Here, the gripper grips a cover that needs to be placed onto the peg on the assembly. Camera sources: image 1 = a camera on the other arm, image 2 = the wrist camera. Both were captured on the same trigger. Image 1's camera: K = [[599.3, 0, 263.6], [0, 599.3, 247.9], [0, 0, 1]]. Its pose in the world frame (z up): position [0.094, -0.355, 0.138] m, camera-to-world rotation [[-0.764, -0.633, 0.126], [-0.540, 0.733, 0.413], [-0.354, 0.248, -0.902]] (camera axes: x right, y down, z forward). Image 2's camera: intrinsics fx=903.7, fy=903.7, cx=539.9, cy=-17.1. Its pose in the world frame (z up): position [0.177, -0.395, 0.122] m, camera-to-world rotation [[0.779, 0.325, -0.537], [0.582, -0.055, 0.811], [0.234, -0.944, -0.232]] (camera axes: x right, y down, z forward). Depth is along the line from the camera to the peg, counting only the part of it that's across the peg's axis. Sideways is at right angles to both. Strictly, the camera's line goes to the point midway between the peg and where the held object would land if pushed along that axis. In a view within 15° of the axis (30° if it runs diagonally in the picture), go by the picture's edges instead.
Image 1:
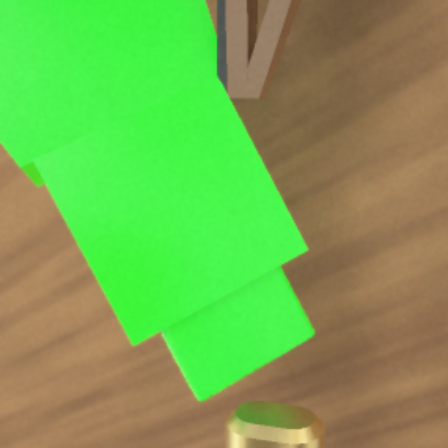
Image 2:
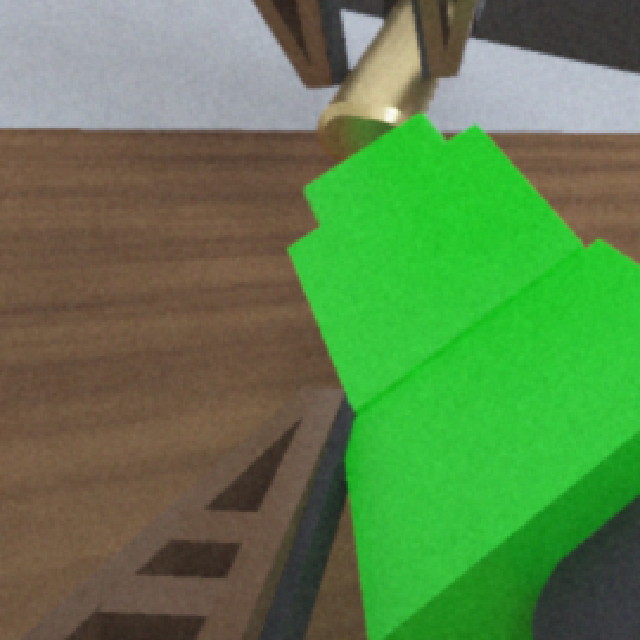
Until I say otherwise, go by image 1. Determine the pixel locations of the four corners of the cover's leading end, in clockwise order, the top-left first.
(189, 386), (291, 327), (317, 334), (200, 403)

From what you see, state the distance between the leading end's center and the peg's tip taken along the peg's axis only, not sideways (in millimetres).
6.7

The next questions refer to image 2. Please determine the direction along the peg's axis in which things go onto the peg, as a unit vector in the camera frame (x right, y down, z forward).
[0.04, -0.26, 0.97]

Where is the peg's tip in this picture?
(363, 138)

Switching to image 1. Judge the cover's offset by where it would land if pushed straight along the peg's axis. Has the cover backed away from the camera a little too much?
Yes

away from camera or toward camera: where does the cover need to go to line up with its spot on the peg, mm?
toward camera, 4.6 mm

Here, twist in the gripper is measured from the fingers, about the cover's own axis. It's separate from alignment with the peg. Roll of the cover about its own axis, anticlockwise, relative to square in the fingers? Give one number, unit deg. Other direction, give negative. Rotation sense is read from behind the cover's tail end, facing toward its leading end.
23

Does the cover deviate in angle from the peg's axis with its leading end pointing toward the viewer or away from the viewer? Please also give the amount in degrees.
11 degrees toward

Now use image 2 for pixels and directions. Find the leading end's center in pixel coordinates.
(385, 183)

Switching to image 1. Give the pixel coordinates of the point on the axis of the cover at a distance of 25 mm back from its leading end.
(177, 224)

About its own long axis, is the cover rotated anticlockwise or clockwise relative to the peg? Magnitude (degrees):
31 degrees anticlockwise

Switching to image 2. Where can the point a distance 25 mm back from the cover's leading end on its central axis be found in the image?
(448, 284)

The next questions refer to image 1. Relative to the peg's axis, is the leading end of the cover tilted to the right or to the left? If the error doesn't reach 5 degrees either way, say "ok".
Right

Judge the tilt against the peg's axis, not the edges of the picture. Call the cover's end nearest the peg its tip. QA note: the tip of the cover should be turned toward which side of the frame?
Left

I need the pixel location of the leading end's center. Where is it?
(250, 361)

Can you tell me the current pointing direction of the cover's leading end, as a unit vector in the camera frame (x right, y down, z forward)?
[0.46, 0.88, 0.05]

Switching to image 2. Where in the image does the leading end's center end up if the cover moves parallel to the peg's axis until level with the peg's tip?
(393, 163)

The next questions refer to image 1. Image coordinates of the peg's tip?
(275, 414)

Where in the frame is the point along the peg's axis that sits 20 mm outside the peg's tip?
(277, 292)

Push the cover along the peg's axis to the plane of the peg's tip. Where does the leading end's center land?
(250, 399)

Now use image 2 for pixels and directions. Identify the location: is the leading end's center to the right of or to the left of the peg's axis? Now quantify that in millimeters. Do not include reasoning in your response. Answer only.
5.9 mm right

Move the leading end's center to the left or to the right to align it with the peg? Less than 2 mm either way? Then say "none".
Left
